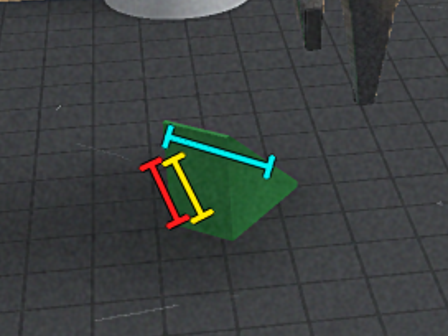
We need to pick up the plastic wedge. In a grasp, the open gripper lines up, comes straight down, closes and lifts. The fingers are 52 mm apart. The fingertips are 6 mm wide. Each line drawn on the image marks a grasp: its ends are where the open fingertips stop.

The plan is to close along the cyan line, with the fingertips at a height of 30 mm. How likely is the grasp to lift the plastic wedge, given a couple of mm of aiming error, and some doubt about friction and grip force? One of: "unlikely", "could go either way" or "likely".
likely
